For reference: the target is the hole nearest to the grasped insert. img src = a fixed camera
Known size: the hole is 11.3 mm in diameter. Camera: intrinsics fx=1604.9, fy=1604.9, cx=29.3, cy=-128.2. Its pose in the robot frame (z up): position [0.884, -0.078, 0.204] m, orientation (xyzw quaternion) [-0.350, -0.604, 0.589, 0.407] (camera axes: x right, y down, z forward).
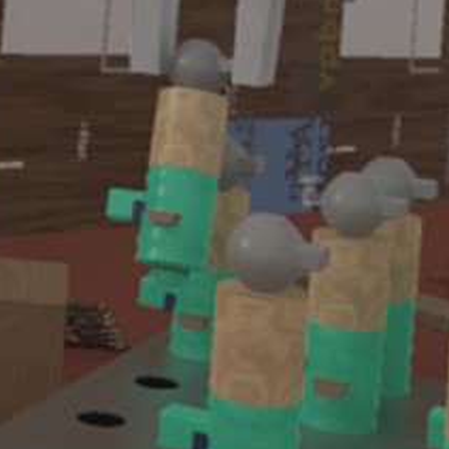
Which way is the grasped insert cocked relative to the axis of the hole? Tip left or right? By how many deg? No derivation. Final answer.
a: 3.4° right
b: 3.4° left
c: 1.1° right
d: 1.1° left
b
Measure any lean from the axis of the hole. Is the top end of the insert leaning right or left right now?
Right
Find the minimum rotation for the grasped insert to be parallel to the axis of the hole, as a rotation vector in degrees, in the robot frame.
[-2, 18, 0]
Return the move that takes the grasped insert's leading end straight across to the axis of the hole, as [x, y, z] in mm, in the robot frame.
[4.3, 0.3, 0.0]
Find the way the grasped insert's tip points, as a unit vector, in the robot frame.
[0.30, 0.04, -0.95]
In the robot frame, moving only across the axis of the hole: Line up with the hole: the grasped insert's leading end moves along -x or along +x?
+x
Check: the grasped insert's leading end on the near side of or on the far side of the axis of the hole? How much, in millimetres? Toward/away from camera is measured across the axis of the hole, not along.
Far side, 4.2 mm
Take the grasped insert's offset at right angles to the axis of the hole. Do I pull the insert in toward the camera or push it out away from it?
Pull it in toward the camera, 4.2 mm.
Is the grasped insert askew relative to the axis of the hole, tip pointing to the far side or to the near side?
Near side
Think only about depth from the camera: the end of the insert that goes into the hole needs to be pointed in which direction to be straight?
Away from the camera
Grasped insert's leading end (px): (168, 285)
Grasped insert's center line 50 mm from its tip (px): (193, 101)
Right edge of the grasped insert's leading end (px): (179, 287)
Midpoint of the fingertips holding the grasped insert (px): (201, 77)
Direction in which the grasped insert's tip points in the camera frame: [-0.17, 0.93, -0.31]
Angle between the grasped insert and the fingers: 17.8°
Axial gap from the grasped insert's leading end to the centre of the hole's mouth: 24.7 mm
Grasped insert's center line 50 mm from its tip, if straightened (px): (182, 97)
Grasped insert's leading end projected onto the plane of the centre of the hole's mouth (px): (161, 378)
